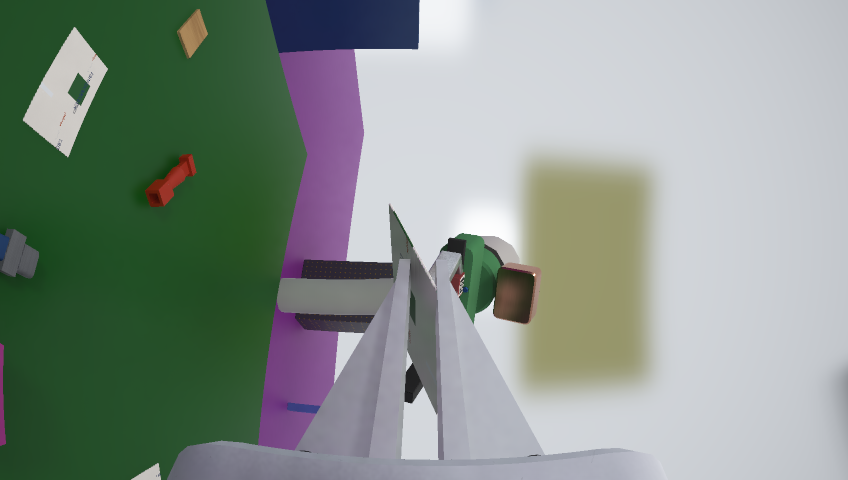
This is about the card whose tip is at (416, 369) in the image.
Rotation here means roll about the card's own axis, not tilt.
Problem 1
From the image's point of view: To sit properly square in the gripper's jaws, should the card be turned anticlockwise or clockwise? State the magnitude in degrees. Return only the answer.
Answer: Clockwise, 23°
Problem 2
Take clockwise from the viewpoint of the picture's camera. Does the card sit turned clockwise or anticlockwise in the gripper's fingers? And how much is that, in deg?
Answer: Anticlockwise, 23°
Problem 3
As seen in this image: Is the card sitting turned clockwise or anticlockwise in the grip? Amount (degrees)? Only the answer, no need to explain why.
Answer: Anticlockwise, 23°
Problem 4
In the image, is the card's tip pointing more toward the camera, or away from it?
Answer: Away
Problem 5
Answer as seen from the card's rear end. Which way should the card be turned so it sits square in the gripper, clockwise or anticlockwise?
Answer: Clockwise
